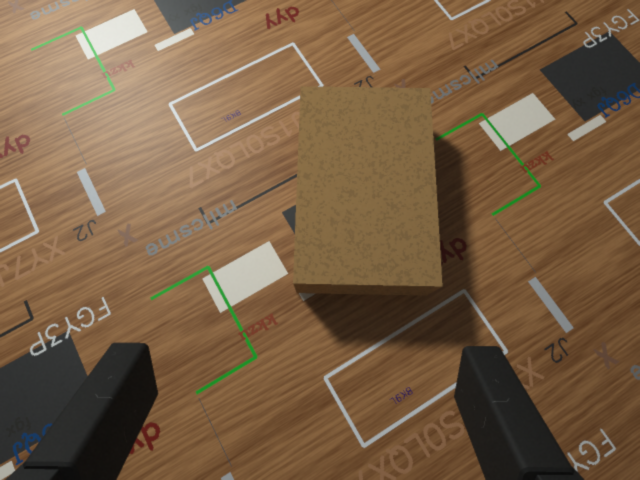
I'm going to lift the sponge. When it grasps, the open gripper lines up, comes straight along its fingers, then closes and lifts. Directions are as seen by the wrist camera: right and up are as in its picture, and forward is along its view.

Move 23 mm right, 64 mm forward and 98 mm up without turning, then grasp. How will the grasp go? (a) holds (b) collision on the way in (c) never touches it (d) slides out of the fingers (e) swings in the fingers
c

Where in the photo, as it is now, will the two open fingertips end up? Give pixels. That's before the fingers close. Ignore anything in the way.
[273, 83] and [461, 85]

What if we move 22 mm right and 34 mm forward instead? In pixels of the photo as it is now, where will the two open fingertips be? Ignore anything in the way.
[257, 338] and [488, 340]

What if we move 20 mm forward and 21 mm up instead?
[180, 280] and [436, 282]
